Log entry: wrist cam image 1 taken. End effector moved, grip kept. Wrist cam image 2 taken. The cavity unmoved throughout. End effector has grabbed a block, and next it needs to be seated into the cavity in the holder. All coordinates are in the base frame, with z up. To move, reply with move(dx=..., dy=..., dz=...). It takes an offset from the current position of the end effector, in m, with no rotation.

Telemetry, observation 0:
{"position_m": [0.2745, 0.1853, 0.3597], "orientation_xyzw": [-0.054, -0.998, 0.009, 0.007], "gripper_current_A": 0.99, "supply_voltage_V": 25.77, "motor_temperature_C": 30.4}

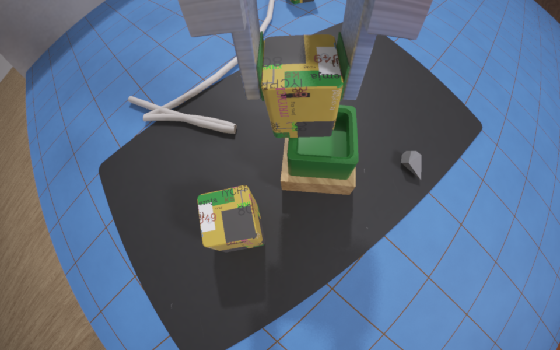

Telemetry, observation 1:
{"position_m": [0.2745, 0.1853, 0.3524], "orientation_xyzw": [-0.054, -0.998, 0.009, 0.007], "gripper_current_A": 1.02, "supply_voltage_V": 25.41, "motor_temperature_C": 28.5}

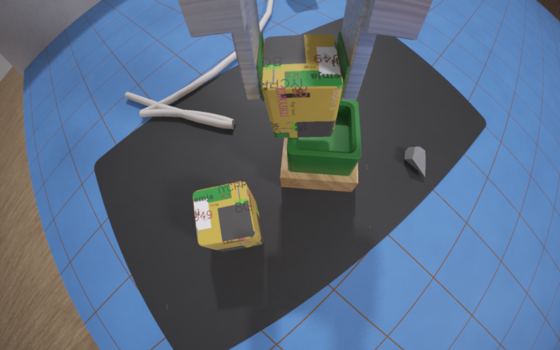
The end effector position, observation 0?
[0.2745, 0.1853, 0.3597]
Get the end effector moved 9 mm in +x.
move(dx=0.0090, dy=0.0000, dz=0.0000)
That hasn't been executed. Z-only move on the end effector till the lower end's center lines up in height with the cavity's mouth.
move(dx=0.0000, dy=0.0000, dz=-0.0099)
